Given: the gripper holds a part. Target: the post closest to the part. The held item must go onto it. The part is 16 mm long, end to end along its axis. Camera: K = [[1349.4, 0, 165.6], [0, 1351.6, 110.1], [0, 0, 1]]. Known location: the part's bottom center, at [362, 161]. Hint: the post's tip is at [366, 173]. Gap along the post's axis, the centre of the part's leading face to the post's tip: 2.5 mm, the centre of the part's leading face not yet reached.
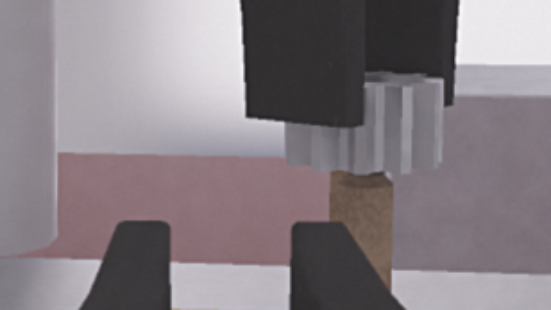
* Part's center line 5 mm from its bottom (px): [362, 135]
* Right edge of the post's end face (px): [383, 174]
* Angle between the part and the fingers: 0°
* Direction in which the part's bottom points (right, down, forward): [0.00, 0.99, 0.13]
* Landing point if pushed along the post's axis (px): [361, 173]
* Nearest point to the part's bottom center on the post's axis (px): [366, 161]
